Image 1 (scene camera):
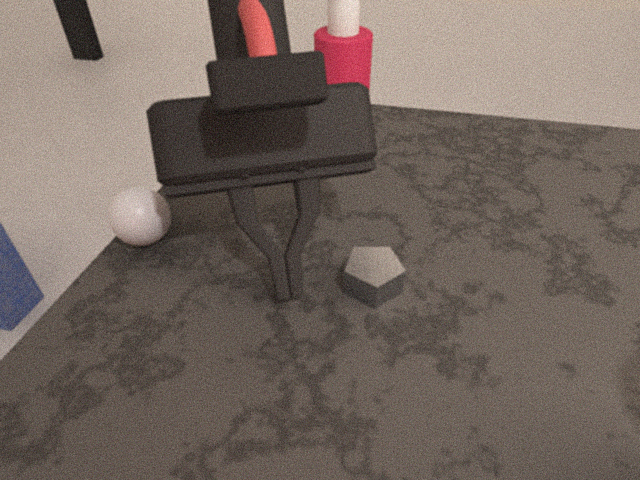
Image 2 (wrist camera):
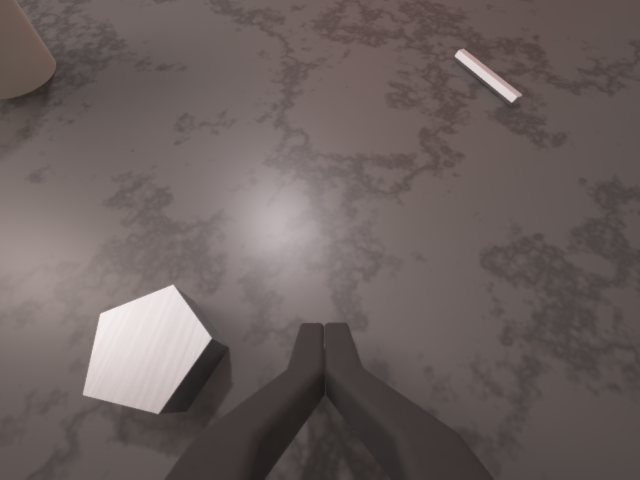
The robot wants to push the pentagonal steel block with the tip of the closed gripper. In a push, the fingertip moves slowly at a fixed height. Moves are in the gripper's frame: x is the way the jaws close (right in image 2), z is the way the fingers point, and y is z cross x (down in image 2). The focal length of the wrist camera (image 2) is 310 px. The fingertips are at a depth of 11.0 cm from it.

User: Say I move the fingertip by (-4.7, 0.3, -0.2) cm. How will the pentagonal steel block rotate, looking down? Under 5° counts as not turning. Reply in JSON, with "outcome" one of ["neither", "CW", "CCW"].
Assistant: {"outcome": "neither"}

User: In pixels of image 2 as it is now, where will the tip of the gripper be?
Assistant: (190, 348)

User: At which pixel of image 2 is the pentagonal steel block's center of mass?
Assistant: (161, 350)
